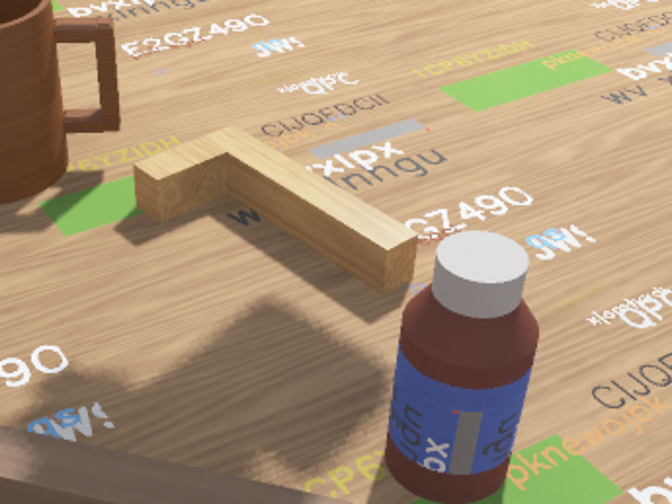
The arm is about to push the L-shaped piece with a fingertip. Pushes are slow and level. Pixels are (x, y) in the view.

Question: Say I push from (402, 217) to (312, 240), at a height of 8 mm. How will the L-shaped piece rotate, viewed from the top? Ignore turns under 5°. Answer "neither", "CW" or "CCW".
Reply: CW
